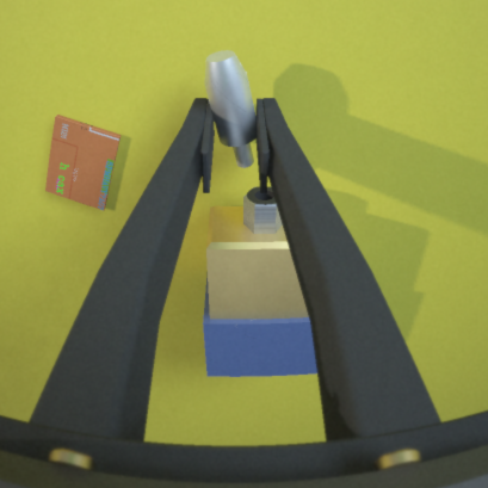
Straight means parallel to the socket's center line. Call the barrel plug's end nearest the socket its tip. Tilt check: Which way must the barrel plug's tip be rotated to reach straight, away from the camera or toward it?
The tip must be rotated 8.9° toward the camera.
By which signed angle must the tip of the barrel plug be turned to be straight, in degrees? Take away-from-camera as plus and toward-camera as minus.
-8.9°
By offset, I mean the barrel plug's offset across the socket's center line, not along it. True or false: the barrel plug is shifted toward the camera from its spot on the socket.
False
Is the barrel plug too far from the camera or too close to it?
Too far from the camera, by 3 mm.
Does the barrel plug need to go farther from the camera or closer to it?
Closer to the camera, by 3 mm.
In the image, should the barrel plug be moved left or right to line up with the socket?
Right
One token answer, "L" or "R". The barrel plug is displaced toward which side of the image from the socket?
L
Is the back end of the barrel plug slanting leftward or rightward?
It slants leftward.
